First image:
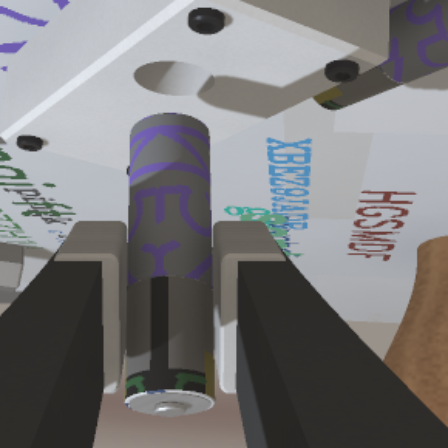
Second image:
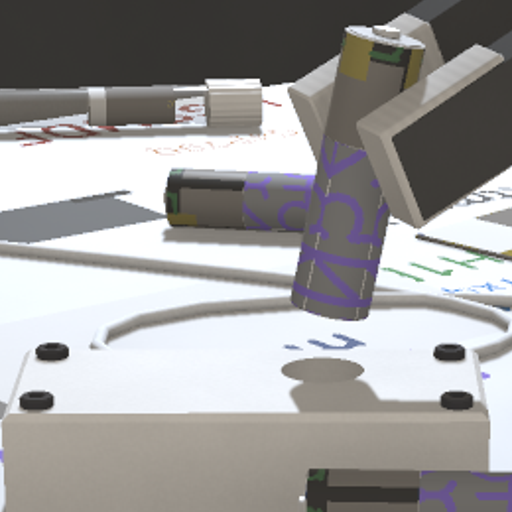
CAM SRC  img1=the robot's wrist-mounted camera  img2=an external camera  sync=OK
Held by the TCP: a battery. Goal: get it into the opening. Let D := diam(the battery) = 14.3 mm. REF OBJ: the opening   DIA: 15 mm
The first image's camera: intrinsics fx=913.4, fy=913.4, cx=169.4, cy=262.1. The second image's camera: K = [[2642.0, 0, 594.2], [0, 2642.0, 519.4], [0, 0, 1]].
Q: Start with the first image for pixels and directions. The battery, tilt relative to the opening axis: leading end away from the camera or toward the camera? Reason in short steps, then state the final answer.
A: If it were straight, the battery would be seen about 69° from end-on
It's seen about 58° from end-on
Its rear end leans 69 - 58 = 11° toward the camera, so its leading end points away from the camera
So: Away
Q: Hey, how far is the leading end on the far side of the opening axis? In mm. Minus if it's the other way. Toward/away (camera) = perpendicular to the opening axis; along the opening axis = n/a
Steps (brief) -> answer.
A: The first image: leading end at (169, 133), opening at (174, 79)
The second image: leading end at (329, 309), opening at (322, 370)
Let g be the gap along the axis, d the offset away from the first image's camera, and s the offset to the right in the first image
s ≈ 0.0 mm
In the first image it looks 9.6 mm out along the axis: 0.91 g + 0.41 d = 9.6
In the second image it looks 1.2 mm across the axis (right is positive): -0.87 d + 0.49 s = 1.2
Solving: g = 11.2 mm, d = -1.4 mm
So: -1.4
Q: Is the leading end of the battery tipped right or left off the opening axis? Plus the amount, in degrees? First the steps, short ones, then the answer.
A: Leading end at (169, 133)
50 mm back along its center line: (169, 405)
If it were straight, that would be at (147, 414)
The difference has a component of 20.7 px right
At about 6.16 px/mm, that's 20.7 / 6.16 = 3.4 mm
Its rear end leans asin(3.4 / 50) = 4° that way, so its leading end points left
So: Left, 4 degrees
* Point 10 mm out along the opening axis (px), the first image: (170, 130)
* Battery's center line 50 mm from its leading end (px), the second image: (385, 35)
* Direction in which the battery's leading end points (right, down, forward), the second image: [-0.23, 0.93, 0.29]
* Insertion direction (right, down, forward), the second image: [-0.03, 0.93, 0.36]
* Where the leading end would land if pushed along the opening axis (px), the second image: (329, 368)
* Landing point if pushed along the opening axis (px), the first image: (174, 75)
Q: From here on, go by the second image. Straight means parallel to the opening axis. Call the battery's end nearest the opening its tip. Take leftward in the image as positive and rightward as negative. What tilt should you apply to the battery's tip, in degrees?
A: -12°
